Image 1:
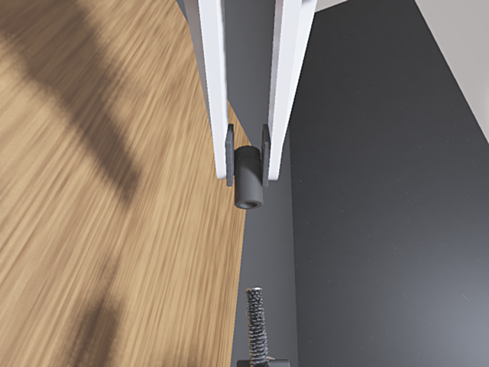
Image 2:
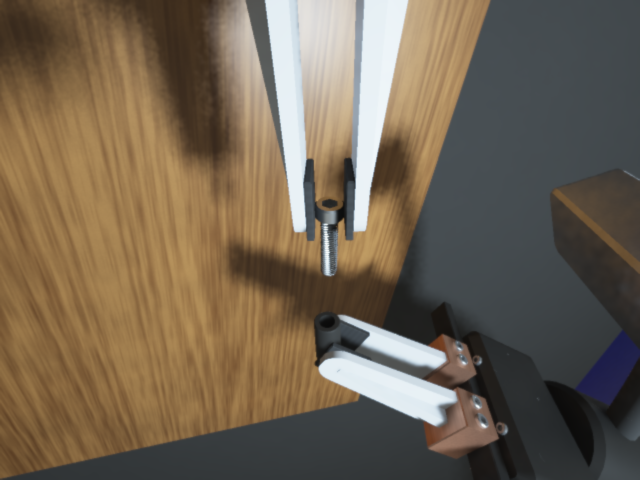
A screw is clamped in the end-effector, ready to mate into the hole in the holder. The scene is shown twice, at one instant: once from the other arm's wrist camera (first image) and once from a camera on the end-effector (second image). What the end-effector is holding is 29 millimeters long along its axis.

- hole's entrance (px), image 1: (248, 205)
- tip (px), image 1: (253, 288)
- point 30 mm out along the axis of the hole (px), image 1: (251, 289)
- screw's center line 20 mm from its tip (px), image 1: (259, 361)
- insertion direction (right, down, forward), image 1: [-0.02, -0.91, 0.41]
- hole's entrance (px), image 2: (327, 321)
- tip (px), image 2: (328, 270)
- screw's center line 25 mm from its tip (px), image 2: (329, 214)
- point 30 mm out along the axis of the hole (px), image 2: (325, 268)
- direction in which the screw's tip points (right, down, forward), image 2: [0.01, 0.77, 0.64]
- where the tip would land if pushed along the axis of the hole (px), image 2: (329, 322)
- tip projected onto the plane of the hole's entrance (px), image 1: (250, 204)
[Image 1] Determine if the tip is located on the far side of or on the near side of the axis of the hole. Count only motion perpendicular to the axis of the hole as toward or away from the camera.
near side
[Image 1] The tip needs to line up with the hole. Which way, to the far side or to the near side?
far side
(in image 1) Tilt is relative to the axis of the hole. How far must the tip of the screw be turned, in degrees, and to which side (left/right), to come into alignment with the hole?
3.1 degrees, right
